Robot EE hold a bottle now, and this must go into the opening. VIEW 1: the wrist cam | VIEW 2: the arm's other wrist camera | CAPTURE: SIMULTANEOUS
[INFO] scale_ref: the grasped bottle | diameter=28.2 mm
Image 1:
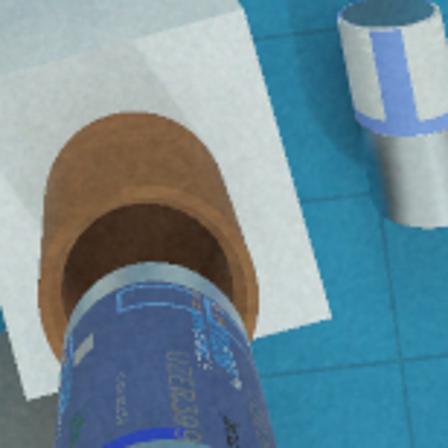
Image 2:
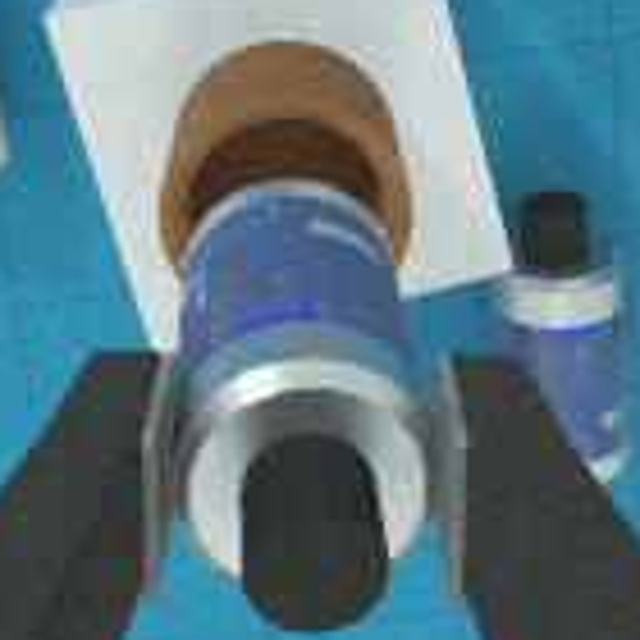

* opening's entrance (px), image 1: (148, 297)
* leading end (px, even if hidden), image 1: (156, 353)
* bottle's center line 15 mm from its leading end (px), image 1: (162, 423)
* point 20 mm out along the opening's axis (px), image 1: (159, 382)
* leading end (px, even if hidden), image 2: (287, 269)
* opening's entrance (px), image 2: (285, 218)
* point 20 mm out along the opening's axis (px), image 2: (286, 276)
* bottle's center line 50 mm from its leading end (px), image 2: (309, 501)
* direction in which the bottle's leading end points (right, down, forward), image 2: [-0.06, -0.29, 0.96]
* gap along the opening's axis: 15.4 mm
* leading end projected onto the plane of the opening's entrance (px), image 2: (286, 225)
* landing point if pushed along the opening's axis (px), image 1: (147, 290)

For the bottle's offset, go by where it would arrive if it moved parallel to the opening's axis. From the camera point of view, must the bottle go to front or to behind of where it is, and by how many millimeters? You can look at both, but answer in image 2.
To front, 1.1 mm

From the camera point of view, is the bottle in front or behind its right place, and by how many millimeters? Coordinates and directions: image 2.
Behind, 1.1 mm

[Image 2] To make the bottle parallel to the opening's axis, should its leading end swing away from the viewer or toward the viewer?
away

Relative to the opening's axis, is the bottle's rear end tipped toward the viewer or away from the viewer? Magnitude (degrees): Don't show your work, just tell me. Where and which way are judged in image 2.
away, 3°

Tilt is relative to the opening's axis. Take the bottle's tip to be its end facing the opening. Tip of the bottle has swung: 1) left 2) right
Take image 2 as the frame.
1

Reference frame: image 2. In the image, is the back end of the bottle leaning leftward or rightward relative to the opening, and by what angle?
Rightward, 2°

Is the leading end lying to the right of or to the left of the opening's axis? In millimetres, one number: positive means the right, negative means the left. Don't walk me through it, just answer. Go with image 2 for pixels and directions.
0.1
